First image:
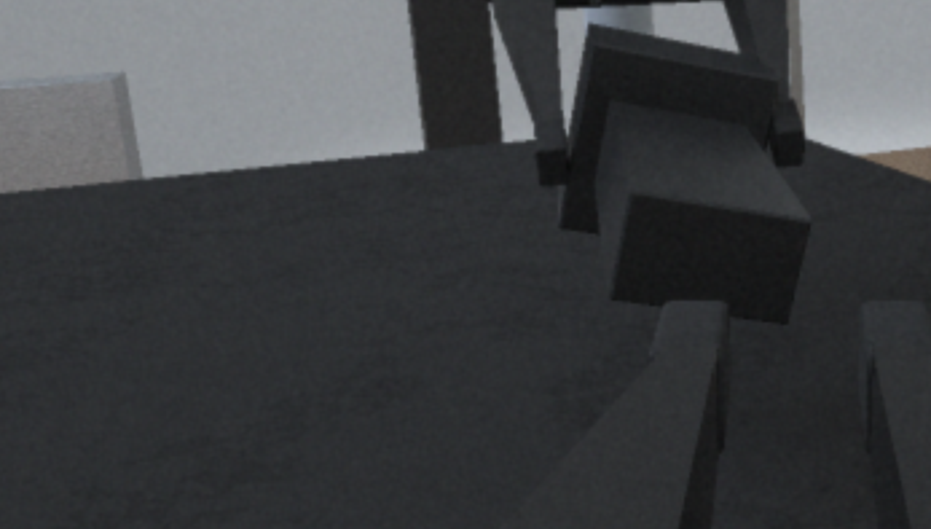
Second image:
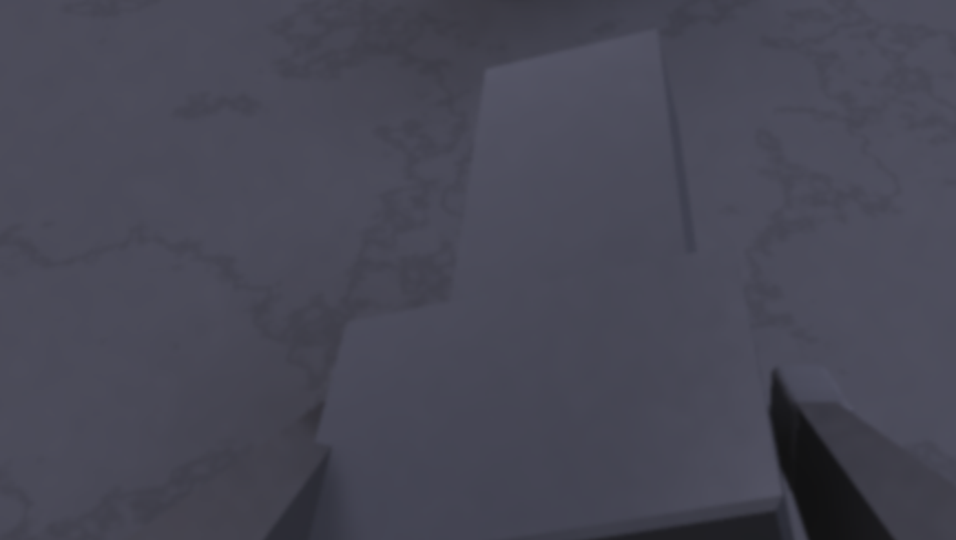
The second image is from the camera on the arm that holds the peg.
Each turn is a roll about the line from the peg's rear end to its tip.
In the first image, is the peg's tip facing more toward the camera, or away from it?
Toward

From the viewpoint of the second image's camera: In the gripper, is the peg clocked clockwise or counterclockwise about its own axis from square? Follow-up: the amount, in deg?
Counterclockwise, 15°

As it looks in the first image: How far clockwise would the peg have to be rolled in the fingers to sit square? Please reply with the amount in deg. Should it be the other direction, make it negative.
-15
